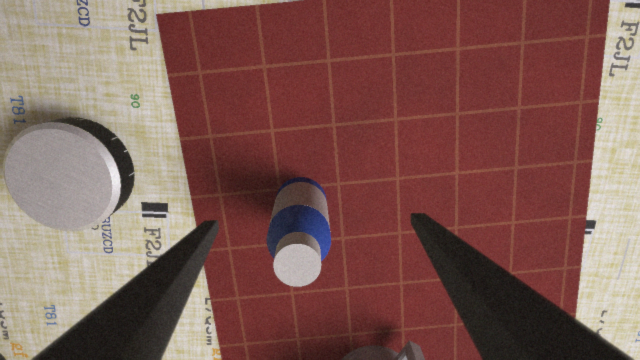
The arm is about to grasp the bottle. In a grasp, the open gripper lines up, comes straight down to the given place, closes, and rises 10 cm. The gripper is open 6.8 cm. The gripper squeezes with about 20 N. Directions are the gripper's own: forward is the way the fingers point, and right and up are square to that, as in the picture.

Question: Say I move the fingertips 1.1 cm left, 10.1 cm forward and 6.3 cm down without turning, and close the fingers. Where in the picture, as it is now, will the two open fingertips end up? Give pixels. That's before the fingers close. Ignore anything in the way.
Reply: [245, 255] and [352, 251]

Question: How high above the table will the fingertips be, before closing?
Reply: 9.2 cm

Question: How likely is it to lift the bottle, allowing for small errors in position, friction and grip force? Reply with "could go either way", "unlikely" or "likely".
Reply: likely

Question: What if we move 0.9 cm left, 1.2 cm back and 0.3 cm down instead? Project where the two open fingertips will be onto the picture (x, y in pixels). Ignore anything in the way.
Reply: [182, 249] and [391, 241]

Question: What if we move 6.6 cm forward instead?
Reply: [246, 173] and [379, 169]

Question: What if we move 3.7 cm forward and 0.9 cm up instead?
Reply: [234, 171] and [391, 165]

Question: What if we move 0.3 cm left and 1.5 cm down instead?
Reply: [214, 263] and [401, 256]
